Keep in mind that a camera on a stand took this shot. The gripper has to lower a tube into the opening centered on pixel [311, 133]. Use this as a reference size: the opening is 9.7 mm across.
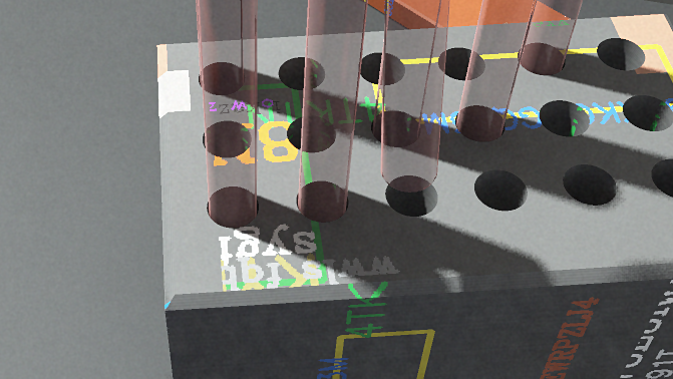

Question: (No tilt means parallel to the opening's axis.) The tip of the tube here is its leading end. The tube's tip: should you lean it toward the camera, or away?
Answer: away
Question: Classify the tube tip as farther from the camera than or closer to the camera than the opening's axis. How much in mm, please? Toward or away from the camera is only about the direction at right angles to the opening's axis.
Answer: 27.0 mm closer
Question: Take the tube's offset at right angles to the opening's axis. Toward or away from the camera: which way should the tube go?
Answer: Away from the camera
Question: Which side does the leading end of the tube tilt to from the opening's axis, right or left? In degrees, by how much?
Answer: 4.4° right
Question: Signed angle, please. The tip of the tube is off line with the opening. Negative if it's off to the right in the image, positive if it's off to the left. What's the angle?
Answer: -4.4°
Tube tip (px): (408, 174)
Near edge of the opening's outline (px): (308, 152)
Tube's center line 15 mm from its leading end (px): (412, 101)
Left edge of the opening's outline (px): (287, 131)
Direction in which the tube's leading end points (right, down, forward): [0.08, 0.78, 0.62]
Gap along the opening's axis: 23.7 mm
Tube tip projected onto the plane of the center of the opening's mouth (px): (394, 258)
